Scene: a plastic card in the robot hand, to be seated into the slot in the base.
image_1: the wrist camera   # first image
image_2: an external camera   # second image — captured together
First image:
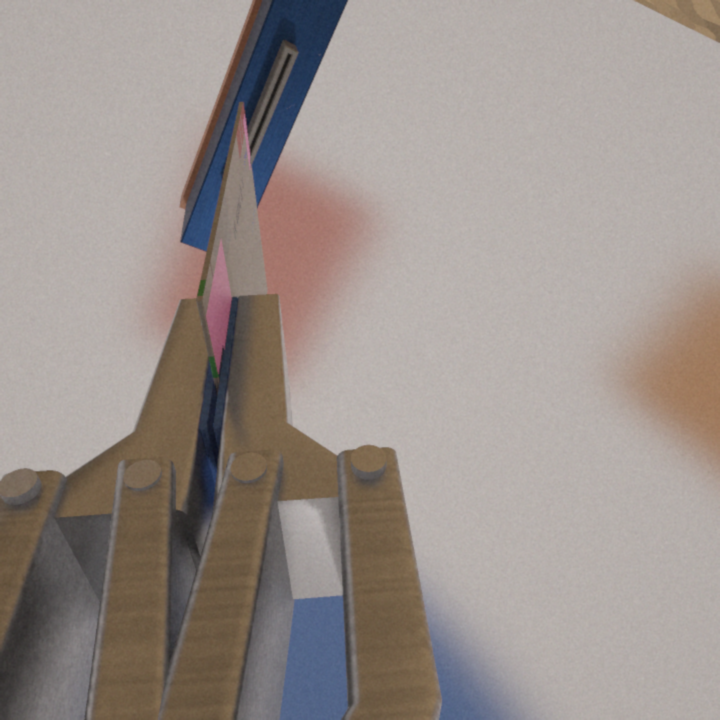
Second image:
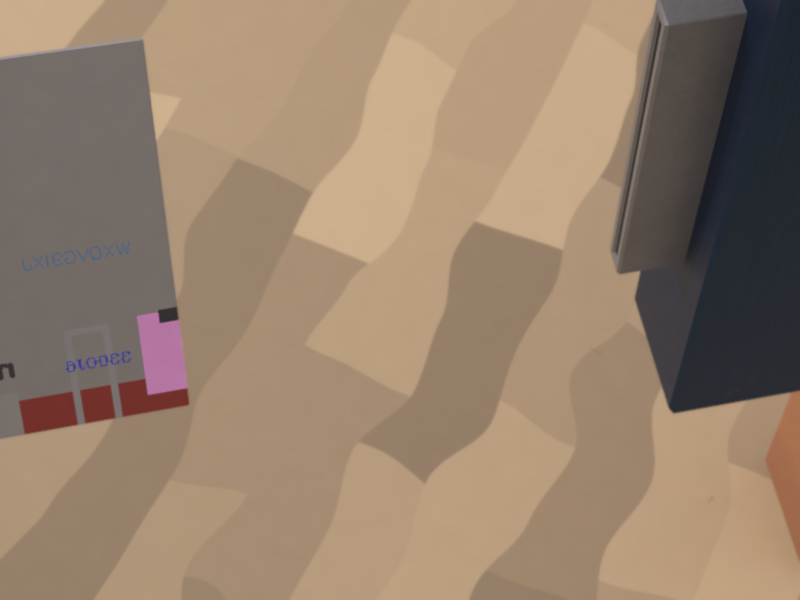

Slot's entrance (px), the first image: (258, 130)
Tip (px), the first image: (254, 204)
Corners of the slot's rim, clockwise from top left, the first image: (286, 56), (290, 57), (233, 195), (230, 194)
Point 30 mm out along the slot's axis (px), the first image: (261, 158)
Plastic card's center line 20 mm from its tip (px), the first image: (250, 240)
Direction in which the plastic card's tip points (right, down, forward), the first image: [-0.08, -0.64, 0.77]
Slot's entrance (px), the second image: (634, 149)
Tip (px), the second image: (167, 231)
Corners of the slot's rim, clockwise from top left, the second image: (656, 21), (659, 29), (615, 256), (613, 249)
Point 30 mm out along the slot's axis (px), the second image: (418, 185)
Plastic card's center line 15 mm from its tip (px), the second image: (52, 249)
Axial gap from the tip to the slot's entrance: 64.1 mm
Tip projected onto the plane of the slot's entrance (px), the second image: (640, 153)
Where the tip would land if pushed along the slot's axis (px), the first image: (250, 133)

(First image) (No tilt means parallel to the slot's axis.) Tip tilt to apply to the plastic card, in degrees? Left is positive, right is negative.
+4.5°

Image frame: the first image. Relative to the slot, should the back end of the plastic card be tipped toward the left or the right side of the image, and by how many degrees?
Toward the right side, 4.5 degrees

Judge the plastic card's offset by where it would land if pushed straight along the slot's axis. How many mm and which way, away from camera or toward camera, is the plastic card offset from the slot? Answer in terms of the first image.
0.9 mm away from the camera.

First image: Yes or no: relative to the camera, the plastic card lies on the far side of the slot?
Yes

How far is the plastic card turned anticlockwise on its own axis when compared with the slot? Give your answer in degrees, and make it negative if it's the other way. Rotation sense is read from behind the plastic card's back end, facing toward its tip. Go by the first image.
28.8

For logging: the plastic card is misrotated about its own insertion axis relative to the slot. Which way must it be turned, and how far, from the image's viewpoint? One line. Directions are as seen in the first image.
clockwise 28.8 degrees

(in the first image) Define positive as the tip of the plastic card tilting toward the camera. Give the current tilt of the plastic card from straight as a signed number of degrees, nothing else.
2.9
